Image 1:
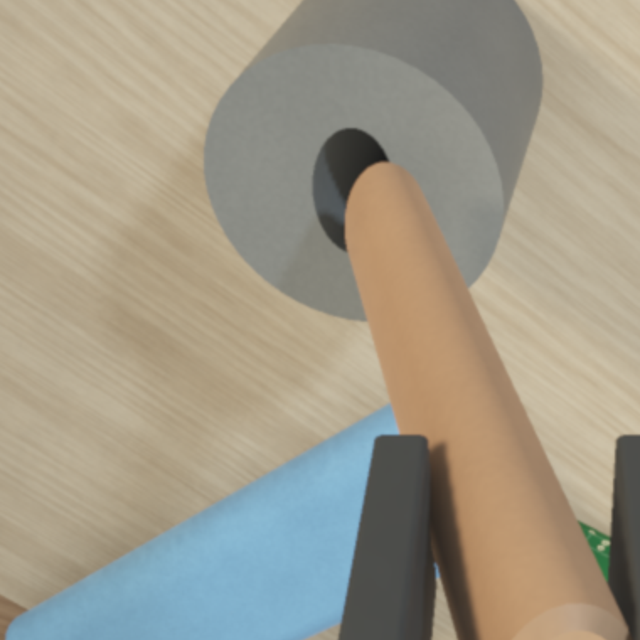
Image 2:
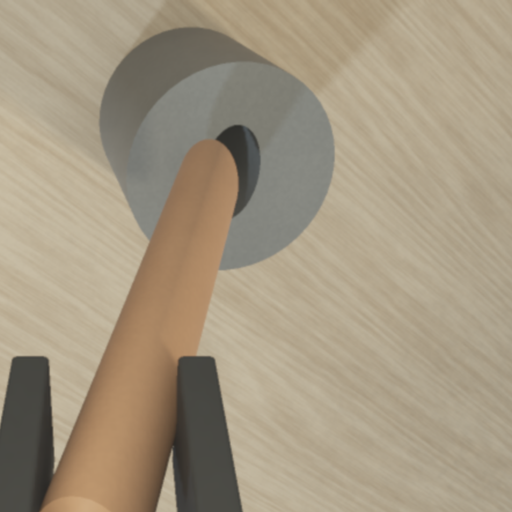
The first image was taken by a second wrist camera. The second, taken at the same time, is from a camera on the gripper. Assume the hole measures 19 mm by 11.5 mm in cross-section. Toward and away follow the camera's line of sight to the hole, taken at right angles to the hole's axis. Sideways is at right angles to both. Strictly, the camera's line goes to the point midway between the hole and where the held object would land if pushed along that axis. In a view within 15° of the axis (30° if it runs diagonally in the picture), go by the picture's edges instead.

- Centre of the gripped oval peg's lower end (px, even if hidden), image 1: [387, 228]
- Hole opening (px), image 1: [354, 193]
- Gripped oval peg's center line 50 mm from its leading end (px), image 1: [461, 430]
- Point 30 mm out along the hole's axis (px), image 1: [287, 317]
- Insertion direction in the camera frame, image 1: [0.14, -0.62, 0.77]
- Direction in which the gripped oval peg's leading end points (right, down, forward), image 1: [-0.24, -0.51, 0.83]
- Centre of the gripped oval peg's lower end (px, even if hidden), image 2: [208, 184]
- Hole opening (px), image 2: [230, 174]
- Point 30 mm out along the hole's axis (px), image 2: [280, 232]
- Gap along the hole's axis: 7 mm
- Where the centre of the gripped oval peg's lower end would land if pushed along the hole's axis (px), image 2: [198, 172]
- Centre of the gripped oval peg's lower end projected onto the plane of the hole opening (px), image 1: [400, 201]
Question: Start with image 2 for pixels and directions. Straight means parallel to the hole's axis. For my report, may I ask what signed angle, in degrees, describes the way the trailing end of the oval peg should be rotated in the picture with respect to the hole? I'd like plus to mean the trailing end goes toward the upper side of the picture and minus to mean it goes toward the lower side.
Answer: +7°
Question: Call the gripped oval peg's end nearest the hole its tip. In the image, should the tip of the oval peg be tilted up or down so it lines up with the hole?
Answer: down
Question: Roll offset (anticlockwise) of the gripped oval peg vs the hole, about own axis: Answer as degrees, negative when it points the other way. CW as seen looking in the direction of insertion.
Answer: 7
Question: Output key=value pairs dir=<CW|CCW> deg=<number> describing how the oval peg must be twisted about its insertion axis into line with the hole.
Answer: dir=CW deg=7
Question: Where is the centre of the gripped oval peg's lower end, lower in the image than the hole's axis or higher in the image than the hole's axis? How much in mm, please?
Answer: Higher, 1 mm
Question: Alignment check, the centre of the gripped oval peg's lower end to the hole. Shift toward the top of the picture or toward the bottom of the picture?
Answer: Down
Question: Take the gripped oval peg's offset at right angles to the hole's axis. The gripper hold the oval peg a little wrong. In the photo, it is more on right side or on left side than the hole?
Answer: Left side
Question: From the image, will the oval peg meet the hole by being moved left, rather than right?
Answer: No
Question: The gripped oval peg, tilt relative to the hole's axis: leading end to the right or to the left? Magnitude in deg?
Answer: Right, 22 degrees
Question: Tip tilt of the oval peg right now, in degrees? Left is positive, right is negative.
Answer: -22°
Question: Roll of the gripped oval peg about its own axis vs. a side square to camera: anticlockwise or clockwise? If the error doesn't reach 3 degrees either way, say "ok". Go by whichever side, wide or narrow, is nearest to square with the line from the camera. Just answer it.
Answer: Anticlockwise
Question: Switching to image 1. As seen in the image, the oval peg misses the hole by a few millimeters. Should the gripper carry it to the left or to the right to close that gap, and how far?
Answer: To the left, 6 mm
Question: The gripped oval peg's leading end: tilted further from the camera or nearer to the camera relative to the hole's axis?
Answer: Further
